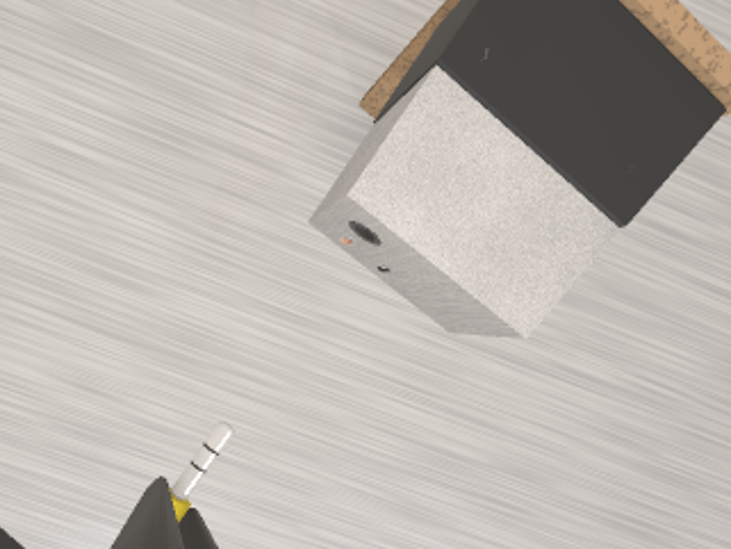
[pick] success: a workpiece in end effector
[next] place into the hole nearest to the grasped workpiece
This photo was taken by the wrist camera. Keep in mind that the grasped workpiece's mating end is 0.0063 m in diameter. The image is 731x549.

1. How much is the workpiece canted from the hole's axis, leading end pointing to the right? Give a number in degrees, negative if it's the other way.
0
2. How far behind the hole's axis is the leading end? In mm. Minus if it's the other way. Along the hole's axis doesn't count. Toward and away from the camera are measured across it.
0
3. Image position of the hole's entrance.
x=364, y=233
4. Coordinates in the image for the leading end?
x=228, y=425
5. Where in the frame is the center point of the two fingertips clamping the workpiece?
x=172, y=500
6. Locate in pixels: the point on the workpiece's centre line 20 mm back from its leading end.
x=193, y=473
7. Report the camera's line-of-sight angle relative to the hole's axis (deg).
75
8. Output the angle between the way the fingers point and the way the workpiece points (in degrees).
91
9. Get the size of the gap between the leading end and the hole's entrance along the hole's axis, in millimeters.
68
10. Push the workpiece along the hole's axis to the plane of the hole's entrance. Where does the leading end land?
x=364, y=233
